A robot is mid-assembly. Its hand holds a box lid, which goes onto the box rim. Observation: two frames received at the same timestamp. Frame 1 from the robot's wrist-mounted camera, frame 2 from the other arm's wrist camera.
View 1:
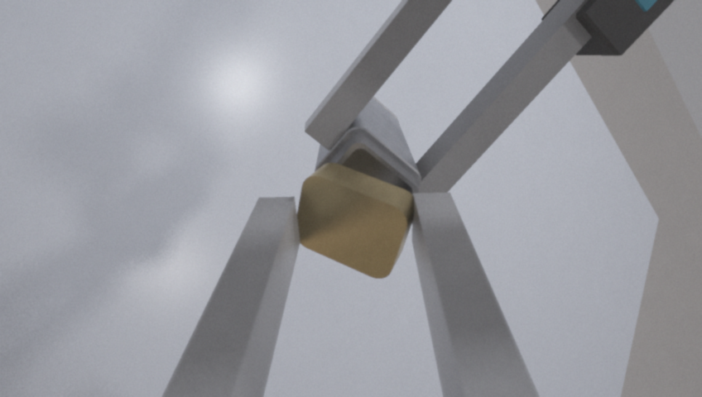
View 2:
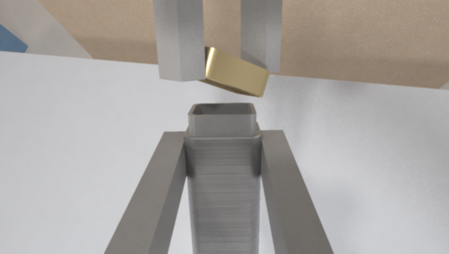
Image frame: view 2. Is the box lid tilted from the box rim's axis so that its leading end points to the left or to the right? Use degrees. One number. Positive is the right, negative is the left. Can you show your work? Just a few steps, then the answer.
Leading end at (222, 86)
10 mm back along its center line: (227, 66)
If it were straight, that would be at (221, 65)
The difference has a component of 6.3 px to the right
At about 2.08 px/mm, that's 6.3 / 2.08 = 3.0 mm
Its rear end leans asin(3.0 / 10) = 17° that way, so its leading end points to the left
Answer: -17

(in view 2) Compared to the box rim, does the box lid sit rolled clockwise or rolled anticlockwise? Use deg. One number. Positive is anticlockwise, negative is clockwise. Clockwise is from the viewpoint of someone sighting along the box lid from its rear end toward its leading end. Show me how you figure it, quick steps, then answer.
Across its leading end, its midline runs from (188, 75) to (251, 96)
Matched to the box rim, that would run from (187, 76) to (256, 96)
So it's rolled about 27° anticlockwise
Answer: 27

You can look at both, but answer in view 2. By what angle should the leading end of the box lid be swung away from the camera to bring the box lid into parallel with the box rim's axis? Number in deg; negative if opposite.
14

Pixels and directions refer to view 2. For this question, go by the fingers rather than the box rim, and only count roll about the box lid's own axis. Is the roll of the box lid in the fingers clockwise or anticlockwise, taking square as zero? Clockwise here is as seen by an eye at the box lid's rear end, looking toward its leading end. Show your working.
Across its leading end, its midline runs from (188, 75) to (251, 96)
Square in the fingers, that would run from (193, 75) to (245, 95)
So it's rolled about 15° clockwise
Answer: clockwise

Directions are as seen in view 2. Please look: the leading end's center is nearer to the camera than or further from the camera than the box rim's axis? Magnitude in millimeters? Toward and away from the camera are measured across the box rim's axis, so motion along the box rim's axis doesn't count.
further, 5.1 mm

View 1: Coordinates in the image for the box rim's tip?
(369, 189)

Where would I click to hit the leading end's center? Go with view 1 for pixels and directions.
(360, 211)

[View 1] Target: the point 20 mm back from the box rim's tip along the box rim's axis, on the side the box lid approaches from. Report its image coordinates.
(372, 215)

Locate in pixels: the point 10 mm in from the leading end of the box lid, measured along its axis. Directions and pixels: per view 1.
(349, 224)

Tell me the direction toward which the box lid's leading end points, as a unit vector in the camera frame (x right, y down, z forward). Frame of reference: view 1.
[0.38, -0.40, 0.83]

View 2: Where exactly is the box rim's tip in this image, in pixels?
(222, 108)

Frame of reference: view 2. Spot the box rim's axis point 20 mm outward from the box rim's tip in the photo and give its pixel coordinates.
(221, 66)

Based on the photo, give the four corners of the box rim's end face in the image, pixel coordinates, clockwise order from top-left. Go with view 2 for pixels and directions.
(193, 103), (252, 102), (257, 114), (186, 115)

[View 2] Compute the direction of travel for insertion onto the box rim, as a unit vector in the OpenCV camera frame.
[0.02, 0.95, 0.32]

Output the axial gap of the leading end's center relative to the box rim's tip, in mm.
9.8 mm

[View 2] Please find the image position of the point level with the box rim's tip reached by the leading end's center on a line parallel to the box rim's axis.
(222, 106)

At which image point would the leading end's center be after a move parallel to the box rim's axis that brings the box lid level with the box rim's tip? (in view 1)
(360, 199)

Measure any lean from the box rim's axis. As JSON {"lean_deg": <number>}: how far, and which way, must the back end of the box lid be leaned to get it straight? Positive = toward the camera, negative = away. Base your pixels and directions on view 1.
{"lean_deg": -2}

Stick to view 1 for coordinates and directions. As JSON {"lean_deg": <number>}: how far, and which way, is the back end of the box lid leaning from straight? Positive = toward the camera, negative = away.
{"lean_deg": 2}
